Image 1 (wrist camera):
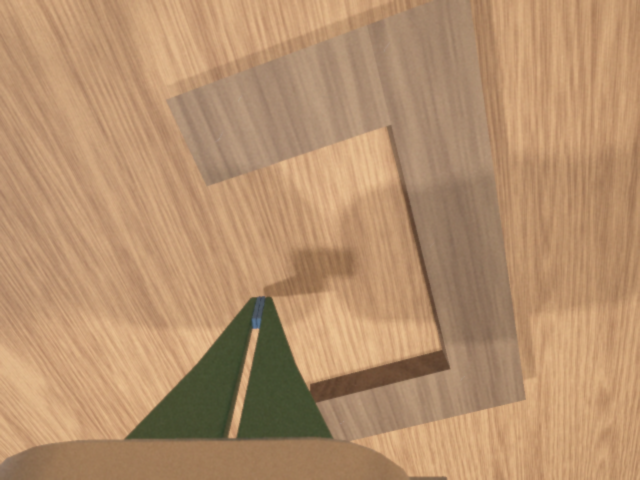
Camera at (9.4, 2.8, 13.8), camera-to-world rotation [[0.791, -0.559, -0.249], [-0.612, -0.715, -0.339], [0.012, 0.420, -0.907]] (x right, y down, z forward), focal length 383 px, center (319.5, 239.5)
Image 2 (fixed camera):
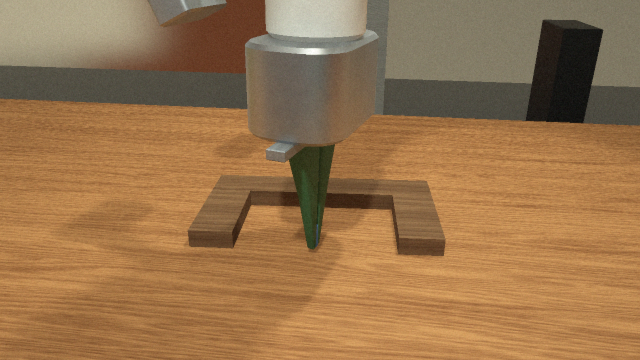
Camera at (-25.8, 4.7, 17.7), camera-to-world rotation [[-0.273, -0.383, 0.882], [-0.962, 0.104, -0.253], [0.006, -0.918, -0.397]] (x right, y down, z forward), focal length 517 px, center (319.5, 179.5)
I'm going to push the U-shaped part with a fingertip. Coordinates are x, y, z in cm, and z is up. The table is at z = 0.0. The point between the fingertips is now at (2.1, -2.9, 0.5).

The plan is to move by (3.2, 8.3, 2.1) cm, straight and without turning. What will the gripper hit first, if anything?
Nothing

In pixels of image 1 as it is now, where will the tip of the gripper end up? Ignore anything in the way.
(137, 80)

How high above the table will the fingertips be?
2.6 cm

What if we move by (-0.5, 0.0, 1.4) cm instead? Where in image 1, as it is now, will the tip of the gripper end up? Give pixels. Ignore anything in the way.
(246, 328)
